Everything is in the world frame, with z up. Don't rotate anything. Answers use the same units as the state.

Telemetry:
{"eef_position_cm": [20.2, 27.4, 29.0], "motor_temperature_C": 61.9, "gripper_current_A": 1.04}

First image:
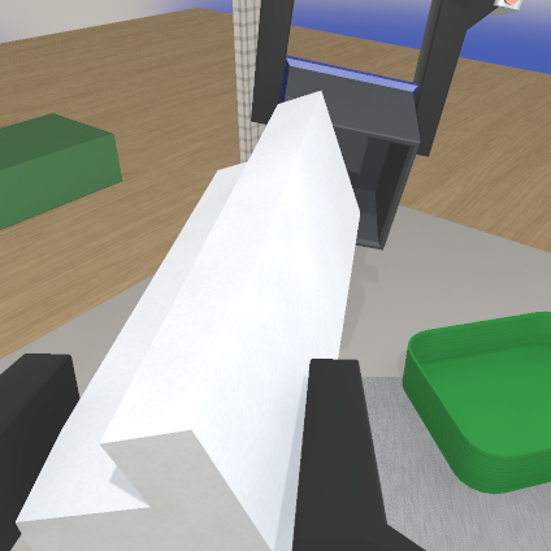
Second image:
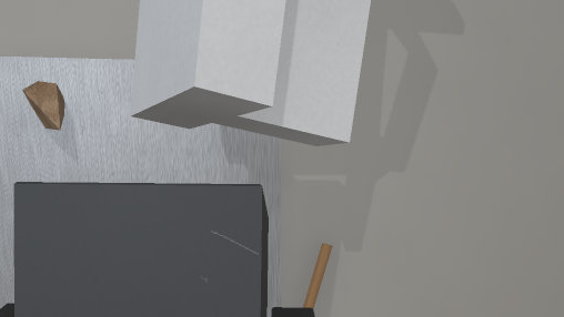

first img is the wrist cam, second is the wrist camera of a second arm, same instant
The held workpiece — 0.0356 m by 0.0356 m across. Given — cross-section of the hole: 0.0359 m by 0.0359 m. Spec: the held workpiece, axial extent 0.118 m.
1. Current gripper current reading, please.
1.04 A
